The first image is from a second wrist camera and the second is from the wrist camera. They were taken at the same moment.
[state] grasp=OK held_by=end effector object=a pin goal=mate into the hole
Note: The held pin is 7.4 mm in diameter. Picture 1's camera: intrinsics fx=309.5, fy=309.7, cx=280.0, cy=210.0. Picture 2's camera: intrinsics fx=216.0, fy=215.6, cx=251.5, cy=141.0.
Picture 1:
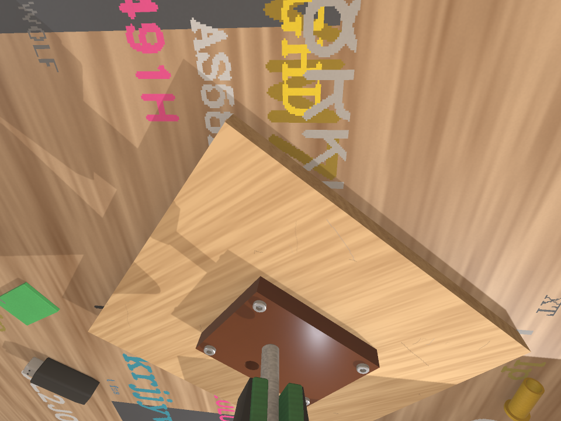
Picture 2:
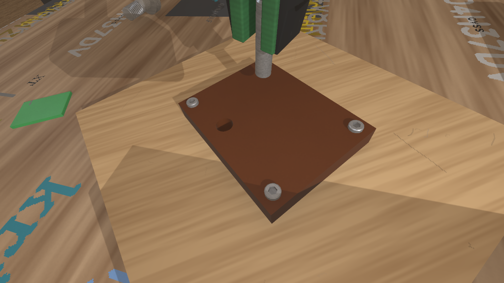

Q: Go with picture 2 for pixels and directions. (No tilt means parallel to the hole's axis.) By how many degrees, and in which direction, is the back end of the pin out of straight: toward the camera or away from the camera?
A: 5°, toward the camera
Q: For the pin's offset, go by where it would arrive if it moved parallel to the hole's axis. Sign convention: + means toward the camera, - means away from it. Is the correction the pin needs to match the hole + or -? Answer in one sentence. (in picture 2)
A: The correction is +.
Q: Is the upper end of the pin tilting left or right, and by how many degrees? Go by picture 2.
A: Right, 5 degrees
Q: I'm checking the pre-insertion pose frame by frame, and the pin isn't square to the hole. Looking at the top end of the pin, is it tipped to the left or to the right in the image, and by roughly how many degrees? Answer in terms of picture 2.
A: To the right, about 5°
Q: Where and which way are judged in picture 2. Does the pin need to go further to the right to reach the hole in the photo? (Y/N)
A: N
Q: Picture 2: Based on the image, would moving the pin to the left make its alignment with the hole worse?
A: No
